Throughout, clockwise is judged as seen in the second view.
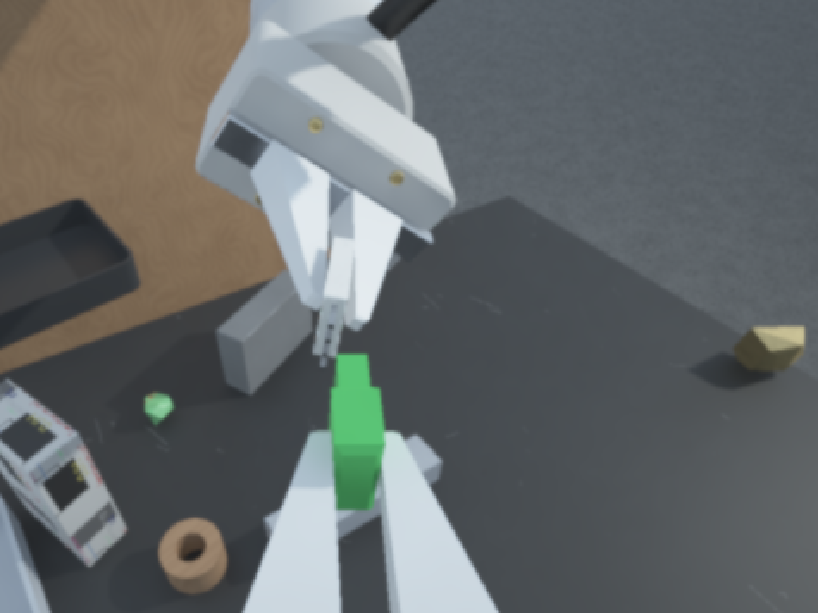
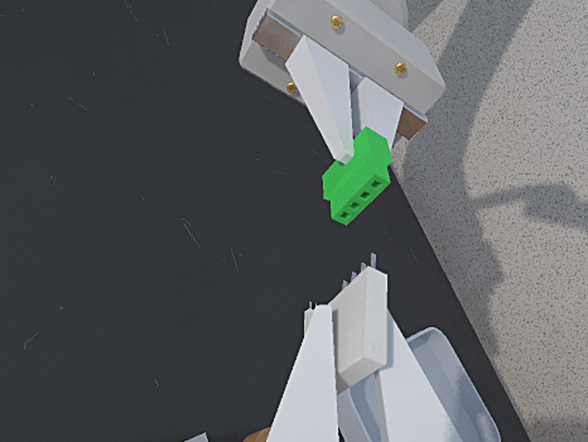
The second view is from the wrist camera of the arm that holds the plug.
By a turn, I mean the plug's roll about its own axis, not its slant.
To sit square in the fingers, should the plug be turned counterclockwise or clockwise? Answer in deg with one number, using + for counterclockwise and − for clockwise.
28.5

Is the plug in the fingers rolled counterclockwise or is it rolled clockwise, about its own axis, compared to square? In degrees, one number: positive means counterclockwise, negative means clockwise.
-28.5
